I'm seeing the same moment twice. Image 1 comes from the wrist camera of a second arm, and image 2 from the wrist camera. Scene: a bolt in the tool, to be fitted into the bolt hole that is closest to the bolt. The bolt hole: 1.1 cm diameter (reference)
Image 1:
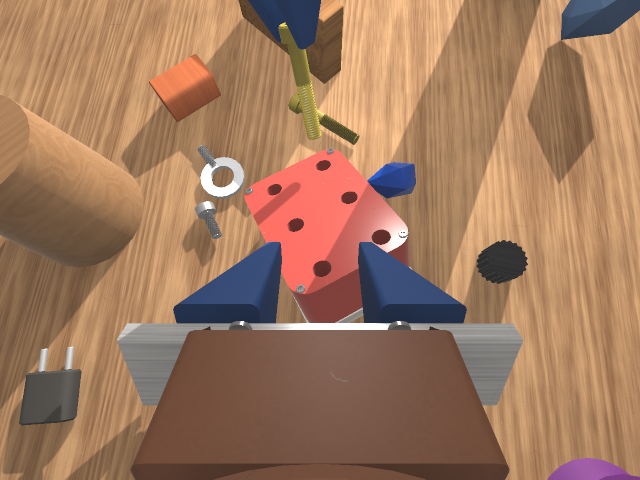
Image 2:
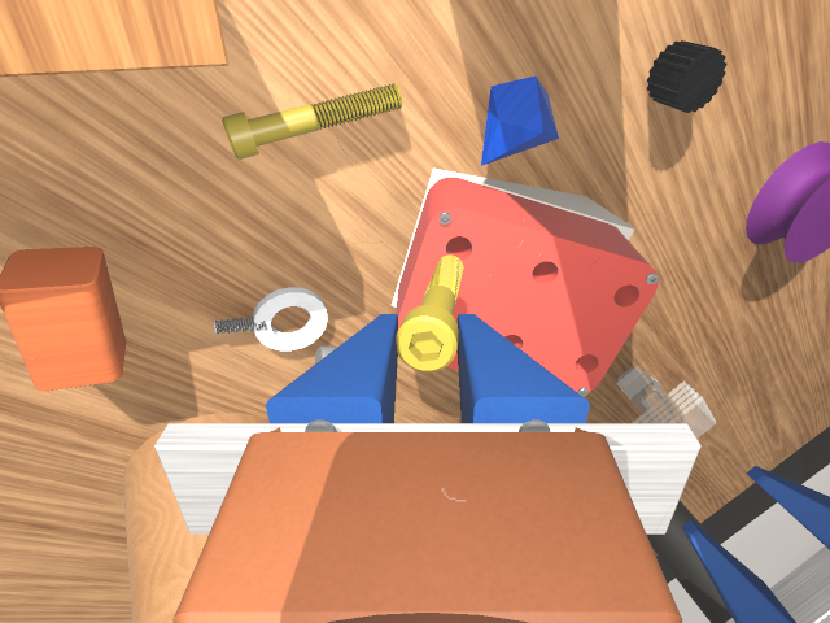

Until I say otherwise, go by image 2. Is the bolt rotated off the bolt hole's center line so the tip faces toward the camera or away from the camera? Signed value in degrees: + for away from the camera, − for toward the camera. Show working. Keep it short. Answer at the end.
Tip at (450, 267)
50 mm back along its center line: (434, 319)
If it were straight, that would be at (457, 344)
The difference has a component of 25.4 px toward the camera
At about 2.96 px/mm, that's 25.4 / 2.96 = 8.6 mm
Its rear end leans asin(8.6 / 50) = 10° that way, so its tip points away from the camera
So: 10
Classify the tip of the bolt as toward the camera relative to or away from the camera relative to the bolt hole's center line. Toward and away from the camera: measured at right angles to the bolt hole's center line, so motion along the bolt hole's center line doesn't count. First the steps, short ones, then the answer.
Image 2: tip at (450, 267), bolt hole at (459, 248)
Image 1: tip at (314, 136), bolt hole at (323, 165)
Let g be the gap along the axis, d the offset away from image 2's camera, and s the offset to the right in image 2
s ≈ -4.2 mm
In image 2 it looks 6.3 mm out along the axis: 0.41 g + 0.91 d + 0.02 s = 6.3
In image 1 it looks 19.9 mm out along the axis: 0.77 g - 0.42 d - 0.49 s = 19.9
Solving: g = 21.7 mm, d = -2.7 mm
So: toward
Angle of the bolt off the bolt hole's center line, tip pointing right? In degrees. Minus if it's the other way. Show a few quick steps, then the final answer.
Tip at (450, 267)
50 mm back along its center line: (434, 319)
If it were straight, that would be at (457, 344)
The difference has a component of 19.8 px left
At about 3.55 px/mm, that's 19.8 / 3.55 = 5.6 mm
Its rear end leans asin(5.6 / 50) = 6° that way, so its tip points right
So: 6
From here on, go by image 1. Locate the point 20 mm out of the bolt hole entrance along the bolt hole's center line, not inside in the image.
(317, 142)
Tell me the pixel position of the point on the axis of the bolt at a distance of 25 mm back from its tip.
(306, 99)
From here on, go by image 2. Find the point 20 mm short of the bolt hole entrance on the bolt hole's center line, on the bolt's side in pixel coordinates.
(462, 270)
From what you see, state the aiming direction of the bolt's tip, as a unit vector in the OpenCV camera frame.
[0.13, -0.37, 0.92]
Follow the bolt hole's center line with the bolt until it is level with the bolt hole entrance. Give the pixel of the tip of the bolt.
(448, 243)
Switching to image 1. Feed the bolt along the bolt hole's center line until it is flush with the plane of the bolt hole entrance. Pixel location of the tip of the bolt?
(321, 161)
